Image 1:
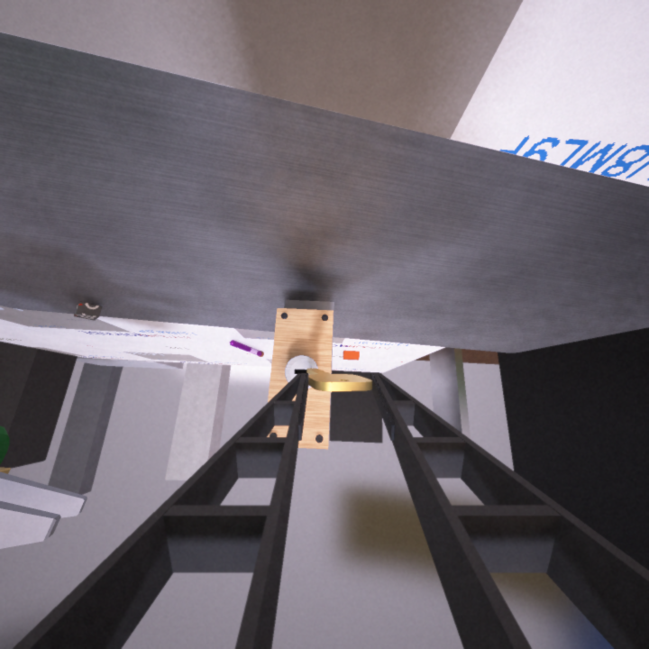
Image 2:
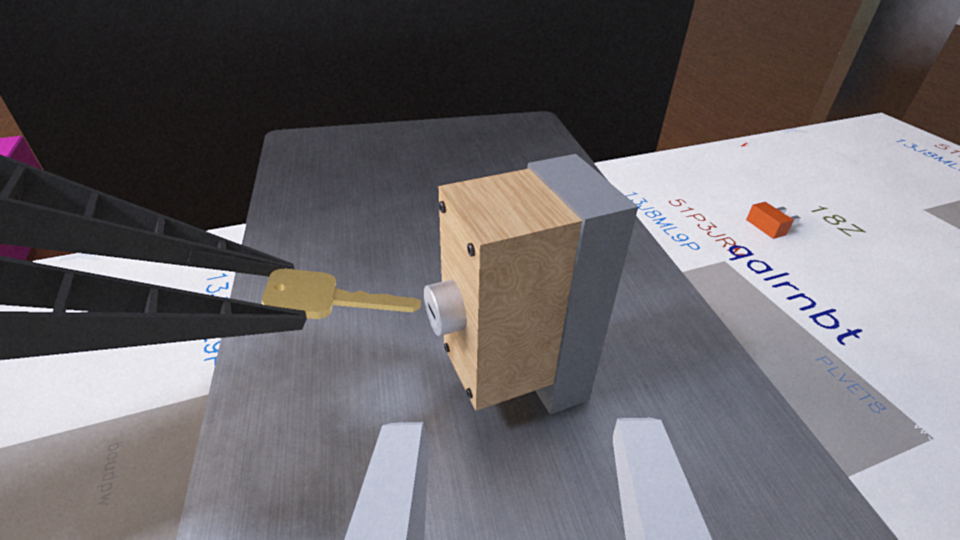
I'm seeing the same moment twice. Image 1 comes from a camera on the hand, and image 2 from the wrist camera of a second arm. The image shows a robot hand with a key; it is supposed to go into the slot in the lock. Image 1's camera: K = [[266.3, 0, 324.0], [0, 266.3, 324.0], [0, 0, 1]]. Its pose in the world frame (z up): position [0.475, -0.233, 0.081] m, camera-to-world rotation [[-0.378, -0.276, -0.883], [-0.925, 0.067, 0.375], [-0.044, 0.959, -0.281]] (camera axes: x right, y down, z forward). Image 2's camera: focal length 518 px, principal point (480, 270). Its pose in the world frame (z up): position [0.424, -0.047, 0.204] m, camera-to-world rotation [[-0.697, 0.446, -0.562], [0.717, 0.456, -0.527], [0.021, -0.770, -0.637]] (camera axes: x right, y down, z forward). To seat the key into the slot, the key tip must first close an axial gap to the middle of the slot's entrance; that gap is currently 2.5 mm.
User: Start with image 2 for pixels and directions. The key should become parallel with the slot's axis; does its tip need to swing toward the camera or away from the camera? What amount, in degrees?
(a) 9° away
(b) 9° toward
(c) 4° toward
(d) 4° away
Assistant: d

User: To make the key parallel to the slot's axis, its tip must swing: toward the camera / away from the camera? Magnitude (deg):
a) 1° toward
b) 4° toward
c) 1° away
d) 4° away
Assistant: d

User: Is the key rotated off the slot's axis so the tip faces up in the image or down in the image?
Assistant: Down

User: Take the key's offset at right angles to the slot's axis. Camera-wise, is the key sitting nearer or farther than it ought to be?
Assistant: farther

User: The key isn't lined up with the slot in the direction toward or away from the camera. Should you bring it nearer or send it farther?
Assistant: Nearer
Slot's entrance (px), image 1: (301, 371)
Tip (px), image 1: (312, 369)
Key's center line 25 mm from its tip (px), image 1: (324, 375)
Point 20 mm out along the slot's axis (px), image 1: (298, 367)
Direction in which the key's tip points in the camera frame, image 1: [-0.29, 0.05, 0.96]
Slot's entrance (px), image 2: (431, 311)
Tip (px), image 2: (420, 304)
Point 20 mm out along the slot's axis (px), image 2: (381, 325)
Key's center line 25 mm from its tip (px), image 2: (355, 298)
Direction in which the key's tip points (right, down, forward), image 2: [0.97, 0.11, 0.22]
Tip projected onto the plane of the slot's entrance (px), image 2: (426, 302)
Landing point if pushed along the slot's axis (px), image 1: (312, 370)
